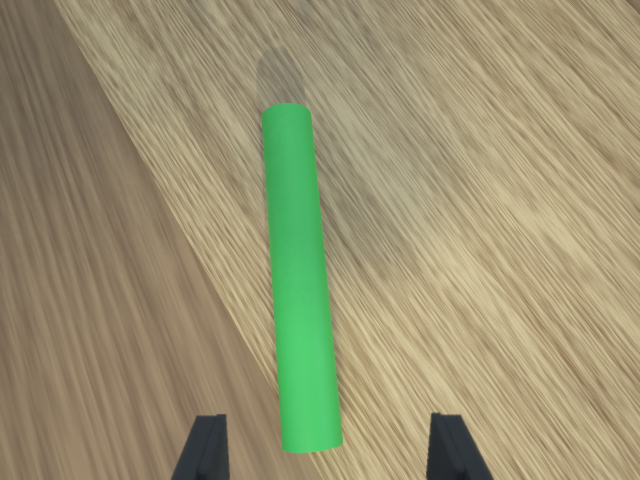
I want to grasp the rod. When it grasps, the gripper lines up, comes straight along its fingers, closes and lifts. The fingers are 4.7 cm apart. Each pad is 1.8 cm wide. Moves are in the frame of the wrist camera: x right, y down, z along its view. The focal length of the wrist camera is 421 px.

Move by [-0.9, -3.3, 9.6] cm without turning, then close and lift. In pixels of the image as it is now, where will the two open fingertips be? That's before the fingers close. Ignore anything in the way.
[254, 273] and [355, 273]

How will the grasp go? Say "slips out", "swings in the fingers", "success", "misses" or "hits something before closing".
slips out

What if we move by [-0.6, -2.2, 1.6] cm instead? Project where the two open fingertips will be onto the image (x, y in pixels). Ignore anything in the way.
[219, 337] and [391, 337]

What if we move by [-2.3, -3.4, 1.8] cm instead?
[159, 292] and [327, 292]
